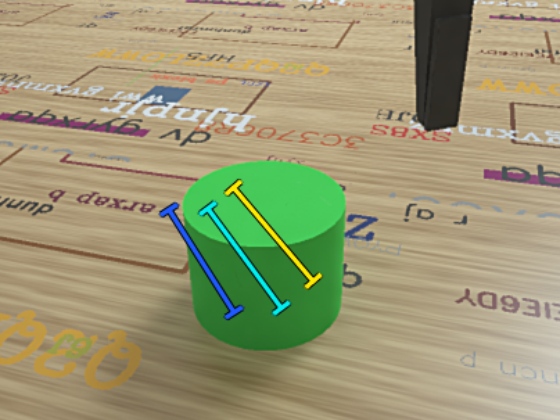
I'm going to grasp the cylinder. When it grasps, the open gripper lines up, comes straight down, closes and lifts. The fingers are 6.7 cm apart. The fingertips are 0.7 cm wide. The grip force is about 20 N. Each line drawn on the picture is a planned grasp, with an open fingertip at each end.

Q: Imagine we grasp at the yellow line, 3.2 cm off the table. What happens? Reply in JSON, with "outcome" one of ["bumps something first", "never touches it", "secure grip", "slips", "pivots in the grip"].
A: {"outcome": "secure grip"}
